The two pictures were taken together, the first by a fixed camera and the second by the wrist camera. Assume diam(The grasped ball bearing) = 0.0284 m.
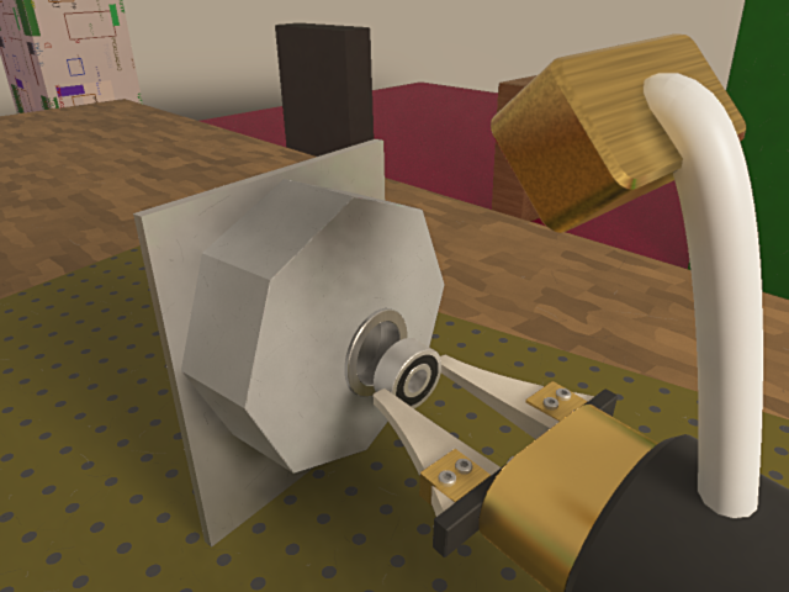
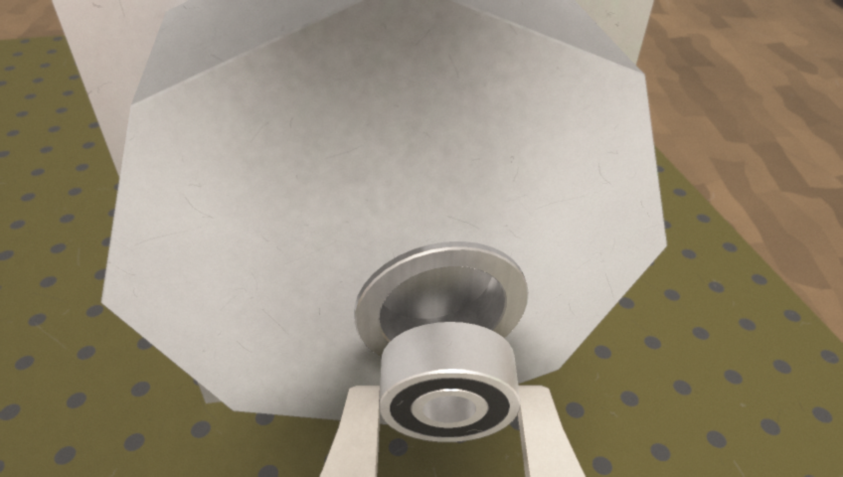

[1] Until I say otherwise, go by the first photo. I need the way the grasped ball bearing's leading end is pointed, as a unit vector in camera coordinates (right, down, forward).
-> [-0.66, -0.38, 0.65]
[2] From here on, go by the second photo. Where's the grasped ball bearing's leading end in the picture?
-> (447, 362)
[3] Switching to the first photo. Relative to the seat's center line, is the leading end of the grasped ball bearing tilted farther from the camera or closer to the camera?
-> farther
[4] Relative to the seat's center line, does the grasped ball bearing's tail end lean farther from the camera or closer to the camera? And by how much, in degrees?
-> closer, 5°
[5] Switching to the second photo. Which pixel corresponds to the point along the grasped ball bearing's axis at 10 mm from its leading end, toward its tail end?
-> (449, 404)
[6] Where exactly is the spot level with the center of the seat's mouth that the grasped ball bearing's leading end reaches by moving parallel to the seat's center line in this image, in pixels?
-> (437, 319)
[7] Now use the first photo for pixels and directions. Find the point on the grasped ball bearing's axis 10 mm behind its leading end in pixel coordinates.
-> (415, 379)
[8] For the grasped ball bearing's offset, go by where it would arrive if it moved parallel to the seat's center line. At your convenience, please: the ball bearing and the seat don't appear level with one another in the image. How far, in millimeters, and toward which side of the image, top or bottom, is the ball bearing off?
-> Toward the bottom, 2.3 mm
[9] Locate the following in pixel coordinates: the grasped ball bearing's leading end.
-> (399, 368)
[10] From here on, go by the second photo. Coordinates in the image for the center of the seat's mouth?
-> (443, 313)
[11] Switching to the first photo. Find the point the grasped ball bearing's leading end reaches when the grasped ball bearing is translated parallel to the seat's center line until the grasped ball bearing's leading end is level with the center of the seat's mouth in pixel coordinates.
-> (377, 358)
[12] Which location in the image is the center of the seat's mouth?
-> (379, 353)
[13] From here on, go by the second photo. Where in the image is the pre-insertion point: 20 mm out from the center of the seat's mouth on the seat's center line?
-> (462, 387)
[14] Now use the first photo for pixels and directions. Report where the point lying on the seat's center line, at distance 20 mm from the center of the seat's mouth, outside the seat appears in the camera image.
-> (416, 369)
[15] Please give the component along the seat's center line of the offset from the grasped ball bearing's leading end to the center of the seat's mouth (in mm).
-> 11.9 mm
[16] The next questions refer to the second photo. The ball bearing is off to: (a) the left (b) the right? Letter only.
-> a
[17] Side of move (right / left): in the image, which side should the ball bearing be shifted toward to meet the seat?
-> Right
